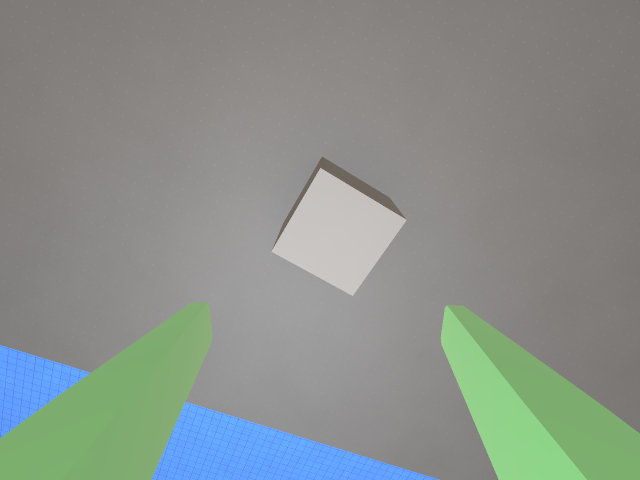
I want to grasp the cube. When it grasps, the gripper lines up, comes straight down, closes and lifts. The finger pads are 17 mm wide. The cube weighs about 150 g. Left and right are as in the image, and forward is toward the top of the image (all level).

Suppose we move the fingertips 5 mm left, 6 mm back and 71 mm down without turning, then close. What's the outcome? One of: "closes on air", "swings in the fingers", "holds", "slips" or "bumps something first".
slips
